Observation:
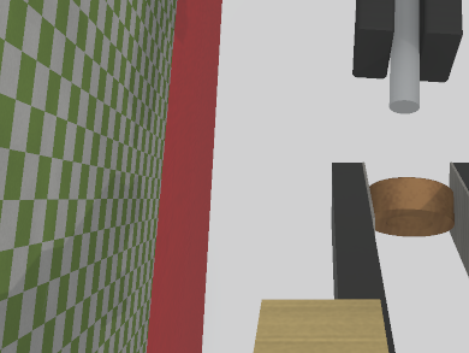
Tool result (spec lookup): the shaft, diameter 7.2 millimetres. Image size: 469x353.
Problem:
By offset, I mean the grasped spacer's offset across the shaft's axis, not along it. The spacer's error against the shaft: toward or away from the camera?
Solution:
Away
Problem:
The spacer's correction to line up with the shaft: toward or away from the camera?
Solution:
Toward
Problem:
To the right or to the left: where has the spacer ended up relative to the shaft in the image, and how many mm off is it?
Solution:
To the right, 1.3 mm
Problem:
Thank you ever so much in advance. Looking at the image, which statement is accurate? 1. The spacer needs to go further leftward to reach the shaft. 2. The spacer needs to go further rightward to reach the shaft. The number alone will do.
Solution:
1
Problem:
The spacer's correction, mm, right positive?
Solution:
-1.3 mm
